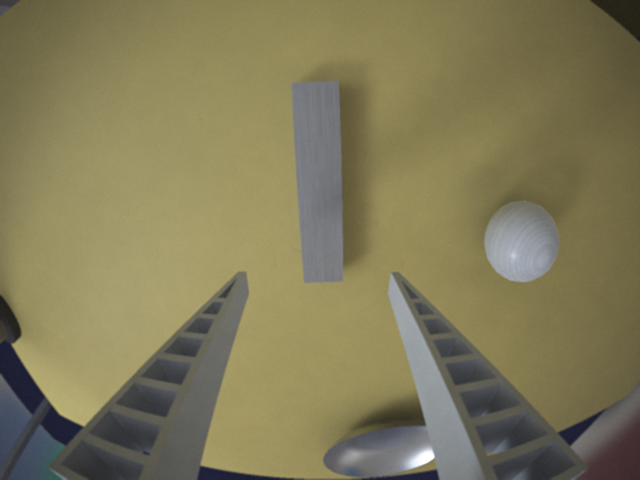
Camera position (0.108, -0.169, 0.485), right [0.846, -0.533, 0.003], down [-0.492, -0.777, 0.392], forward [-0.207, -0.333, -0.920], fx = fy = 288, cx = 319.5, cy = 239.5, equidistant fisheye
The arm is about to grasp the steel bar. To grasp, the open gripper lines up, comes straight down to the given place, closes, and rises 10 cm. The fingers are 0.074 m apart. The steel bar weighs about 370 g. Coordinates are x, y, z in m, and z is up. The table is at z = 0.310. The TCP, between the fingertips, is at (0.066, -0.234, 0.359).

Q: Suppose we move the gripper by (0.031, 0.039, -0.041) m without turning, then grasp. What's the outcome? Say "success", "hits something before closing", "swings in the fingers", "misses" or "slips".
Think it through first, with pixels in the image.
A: Open fingertips: (264, 172) and (389, 173)
Their height above the table: 0.009 m
Way in: clear.
The fingers overlap it by 0.007 m from their tips.
Width at the pads: 0.024 m
Once gripped, the pads press on it head-on.
Weight: about 370 g
Center of mass: (319, 186), 0.009 m horizontally from the middle of where it's gripped
The pads can hold that.
Answer: success

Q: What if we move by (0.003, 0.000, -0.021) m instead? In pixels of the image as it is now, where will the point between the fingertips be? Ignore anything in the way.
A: (322, 262)

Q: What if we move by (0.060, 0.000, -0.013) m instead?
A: (414, 216)

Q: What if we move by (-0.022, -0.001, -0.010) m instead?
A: (287, 293)

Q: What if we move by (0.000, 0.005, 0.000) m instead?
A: (313, 277)
